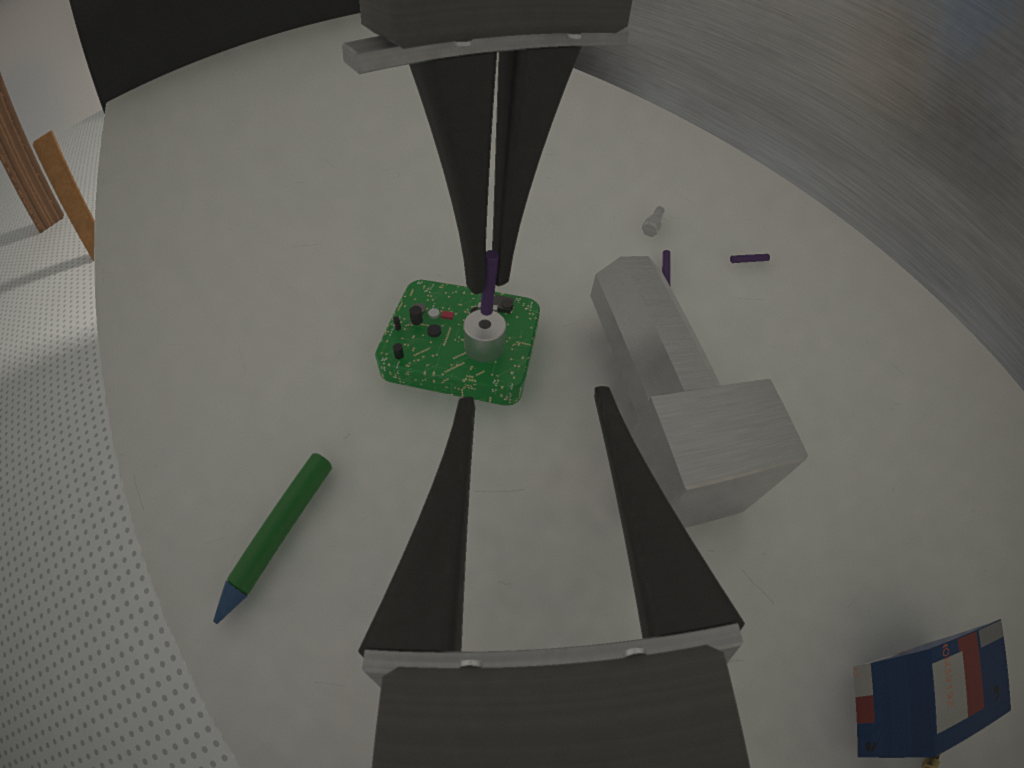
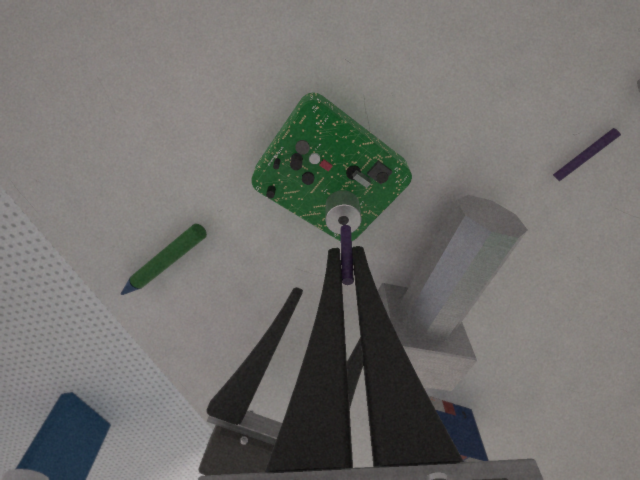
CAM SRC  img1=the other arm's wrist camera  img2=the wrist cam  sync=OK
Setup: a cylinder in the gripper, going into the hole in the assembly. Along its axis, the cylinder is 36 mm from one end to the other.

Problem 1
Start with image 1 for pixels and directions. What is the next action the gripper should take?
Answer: Swing the cylinder's rear end 6.6 deg away from the camera, pivoting on its tip. Move the cylinder 1 mm left and 1 mm towards the camera. Then push it straight in.
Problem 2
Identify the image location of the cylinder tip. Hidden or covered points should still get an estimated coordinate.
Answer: x=486, y=311
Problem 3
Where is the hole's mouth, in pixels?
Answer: x=484, y=324
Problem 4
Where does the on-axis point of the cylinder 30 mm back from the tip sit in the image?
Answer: x=490, y=264
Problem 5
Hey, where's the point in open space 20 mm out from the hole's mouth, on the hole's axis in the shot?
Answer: x=485, y=291
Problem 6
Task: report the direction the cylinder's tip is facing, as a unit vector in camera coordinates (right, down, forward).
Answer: [-0.09, 0.48, 0.87]
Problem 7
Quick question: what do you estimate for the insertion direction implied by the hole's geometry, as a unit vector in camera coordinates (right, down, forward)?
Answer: [-0.06, 0.57, 0.82]
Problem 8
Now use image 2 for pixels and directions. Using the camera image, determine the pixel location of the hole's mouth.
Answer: x=343, y=220
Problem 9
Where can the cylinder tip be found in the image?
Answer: x=345, y=228
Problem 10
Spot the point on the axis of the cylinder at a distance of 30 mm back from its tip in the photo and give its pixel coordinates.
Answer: x=347, y=272
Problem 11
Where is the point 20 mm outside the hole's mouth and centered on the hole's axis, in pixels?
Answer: x=345, y=243
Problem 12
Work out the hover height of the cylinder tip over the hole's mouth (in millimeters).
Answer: 8 mm
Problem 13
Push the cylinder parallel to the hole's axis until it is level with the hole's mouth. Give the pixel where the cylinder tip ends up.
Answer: x=345, y=219
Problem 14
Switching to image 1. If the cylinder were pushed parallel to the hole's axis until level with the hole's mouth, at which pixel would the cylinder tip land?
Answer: x=486, y=323
